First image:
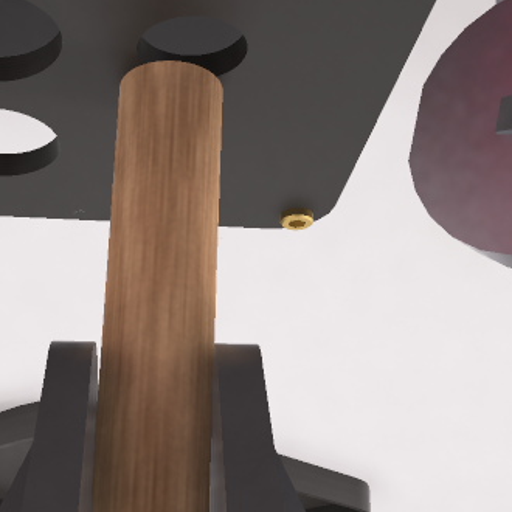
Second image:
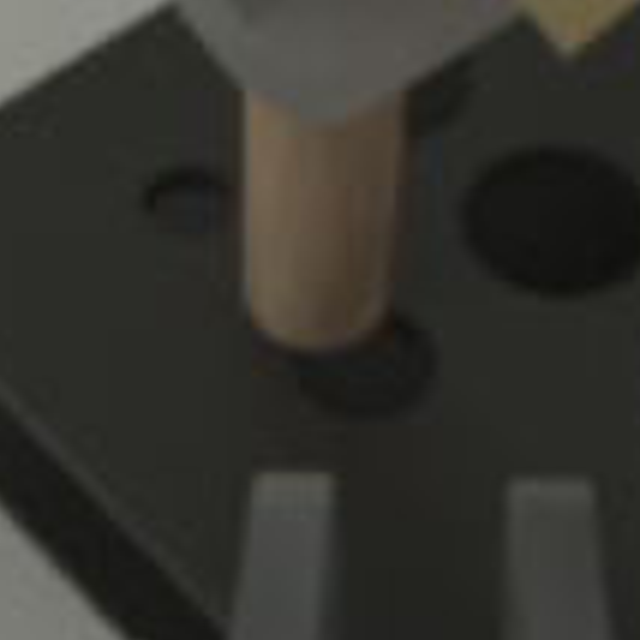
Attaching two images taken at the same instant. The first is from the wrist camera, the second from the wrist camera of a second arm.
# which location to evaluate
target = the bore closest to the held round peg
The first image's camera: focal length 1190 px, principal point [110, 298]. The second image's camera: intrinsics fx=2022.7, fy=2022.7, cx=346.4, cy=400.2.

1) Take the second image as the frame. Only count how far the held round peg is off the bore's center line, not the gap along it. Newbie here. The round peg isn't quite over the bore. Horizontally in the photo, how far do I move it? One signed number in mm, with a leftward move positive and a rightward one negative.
-4.7 mm
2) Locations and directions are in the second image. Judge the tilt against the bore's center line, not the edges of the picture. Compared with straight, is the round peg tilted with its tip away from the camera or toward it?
It's tilted with its tip toward the camera.
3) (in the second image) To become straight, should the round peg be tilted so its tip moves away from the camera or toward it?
It should be tilted so its tip moves away from the camera.
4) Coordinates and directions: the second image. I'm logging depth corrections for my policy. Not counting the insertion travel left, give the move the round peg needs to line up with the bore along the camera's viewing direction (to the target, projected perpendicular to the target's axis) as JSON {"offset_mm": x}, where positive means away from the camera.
{"offset_mm": -7.8}
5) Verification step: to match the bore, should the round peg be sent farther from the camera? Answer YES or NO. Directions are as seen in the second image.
NO
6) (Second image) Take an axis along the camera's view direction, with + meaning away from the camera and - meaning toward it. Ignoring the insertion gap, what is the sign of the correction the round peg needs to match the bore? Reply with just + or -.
-
